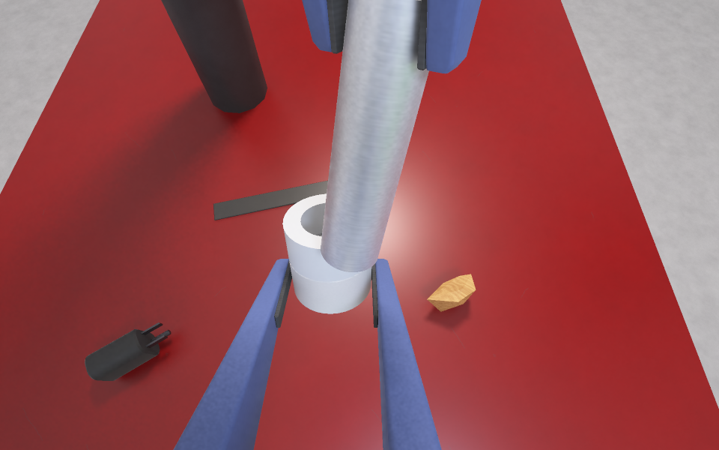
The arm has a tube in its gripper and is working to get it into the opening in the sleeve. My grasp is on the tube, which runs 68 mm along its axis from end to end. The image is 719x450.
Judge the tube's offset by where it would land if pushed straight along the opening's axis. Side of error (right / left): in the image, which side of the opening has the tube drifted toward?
Right
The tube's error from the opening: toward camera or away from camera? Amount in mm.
Toward camera, 21.1 mm.
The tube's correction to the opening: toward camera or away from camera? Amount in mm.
Away from camera, 21.1 mm.
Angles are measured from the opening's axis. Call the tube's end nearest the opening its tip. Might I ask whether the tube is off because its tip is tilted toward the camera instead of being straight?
No
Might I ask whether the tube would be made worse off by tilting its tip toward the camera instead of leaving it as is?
No
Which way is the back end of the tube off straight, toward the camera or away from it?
Toward the camera, by 3°.
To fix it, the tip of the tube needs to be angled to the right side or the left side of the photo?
It needs to be angled to the right side.
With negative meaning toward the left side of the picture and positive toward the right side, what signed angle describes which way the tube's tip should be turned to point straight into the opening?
+8°
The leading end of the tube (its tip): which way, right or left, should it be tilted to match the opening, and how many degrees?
Right, 8°
